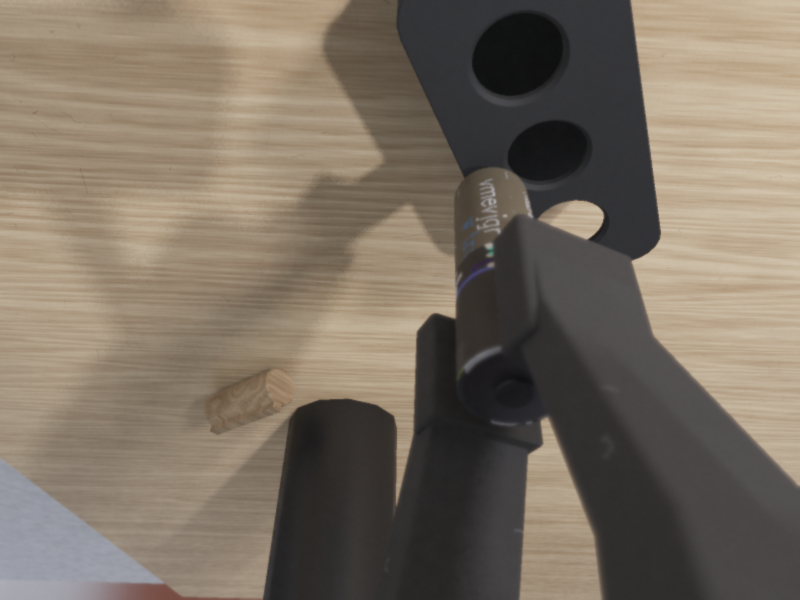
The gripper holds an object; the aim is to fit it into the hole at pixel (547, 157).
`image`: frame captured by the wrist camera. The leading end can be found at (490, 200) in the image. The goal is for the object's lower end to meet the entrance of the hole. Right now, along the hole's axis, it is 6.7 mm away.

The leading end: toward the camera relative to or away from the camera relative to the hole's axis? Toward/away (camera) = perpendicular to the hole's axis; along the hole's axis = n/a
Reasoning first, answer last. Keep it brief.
Leading end at (490, 200), hole at (547, 157)
Gap along the axis ≈ 6.7 mm
Pushed straight in, it lands at (488, 183)
Its miss has a component of 12.5 px away from the camera
Scale that way ≈ 3.08 px/mm
Offset = 12.5 / 3.08 = 4.1 mm
Answer: Away
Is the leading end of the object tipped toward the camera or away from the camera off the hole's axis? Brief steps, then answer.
If it were straight, the object would be seen about 42° from end-on
It's seen about 27° from end-on
Its tail end leans 42 - 27 = 15° toward the camera, so its leading end points away from the camera
Answer: Away
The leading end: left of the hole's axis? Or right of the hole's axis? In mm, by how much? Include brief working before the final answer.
Leading end at (490, 200), hole at (547, 157)
Gap along the axis ≈ 6.7 mm
Pushed straight in, it lands at (488, 183)
Its miss has a component of 63.1 px left
Scale that way ≈ 4.08 px/mm
Offset = 63.1 / 4.08 = 15.5 mm
Answer: 15.5 mm left
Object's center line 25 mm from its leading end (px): (497, 254)
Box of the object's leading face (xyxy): [453, 166, 527, 232]
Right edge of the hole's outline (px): (588, 147)
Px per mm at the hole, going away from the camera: 3.2
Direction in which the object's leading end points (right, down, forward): [0.07, -0.60, 0.80]
